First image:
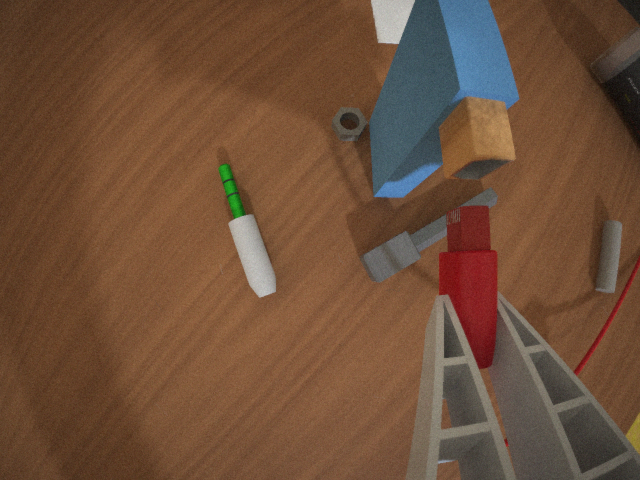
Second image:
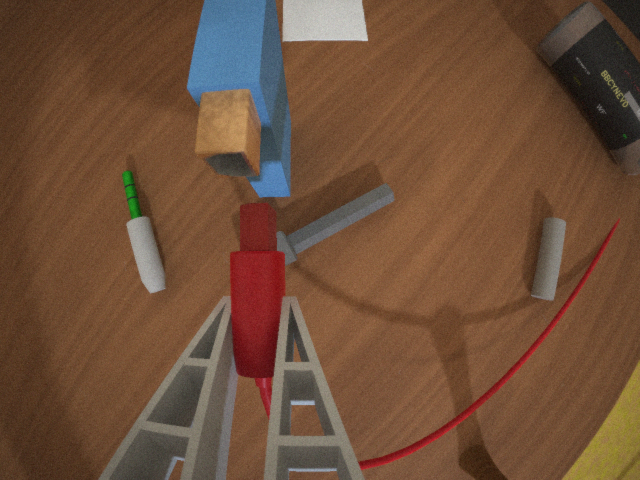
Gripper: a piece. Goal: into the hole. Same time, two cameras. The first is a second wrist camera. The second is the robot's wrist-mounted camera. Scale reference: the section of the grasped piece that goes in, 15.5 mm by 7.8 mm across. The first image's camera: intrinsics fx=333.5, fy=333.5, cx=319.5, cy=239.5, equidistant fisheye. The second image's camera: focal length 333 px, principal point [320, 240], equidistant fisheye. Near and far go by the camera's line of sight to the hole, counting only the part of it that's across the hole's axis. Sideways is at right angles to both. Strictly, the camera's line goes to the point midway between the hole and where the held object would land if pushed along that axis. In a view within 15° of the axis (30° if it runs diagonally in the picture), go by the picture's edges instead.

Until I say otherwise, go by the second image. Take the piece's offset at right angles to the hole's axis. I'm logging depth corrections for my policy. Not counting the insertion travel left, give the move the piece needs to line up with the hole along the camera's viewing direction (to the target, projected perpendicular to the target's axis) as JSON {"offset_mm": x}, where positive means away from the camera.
{"offset_mm": -16}
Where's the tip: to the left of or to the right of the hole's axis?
right
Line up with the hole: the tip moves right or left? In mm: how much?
left, 8 mm
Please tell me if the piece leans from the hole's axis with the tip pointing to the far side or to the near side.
near side
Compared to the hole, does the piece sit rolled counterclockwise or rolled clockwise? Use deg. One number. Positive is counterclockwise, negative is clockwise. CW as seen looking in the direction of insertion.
2
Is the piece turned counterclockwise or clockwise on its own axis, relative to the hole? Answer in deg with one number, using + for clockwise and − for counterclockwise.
-2
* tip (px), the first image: [464, 209]
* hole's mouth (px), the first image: [478, 169]
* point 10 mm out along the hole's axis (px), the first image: [482, 210]
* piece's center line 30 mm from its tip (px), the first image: [466, 313]
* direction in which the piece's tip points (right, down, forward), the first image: [-0.02, -1.00, 0.06]
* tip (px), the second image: [258, 207]
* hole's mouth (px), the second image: [229, 165]
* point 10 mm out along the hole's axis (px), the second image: [228, 208]
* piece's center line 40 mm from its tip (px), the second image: [261, 352]
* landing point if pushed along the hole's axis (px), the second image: [259, 185]
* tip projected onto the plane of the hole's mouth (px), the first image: [462, 187]
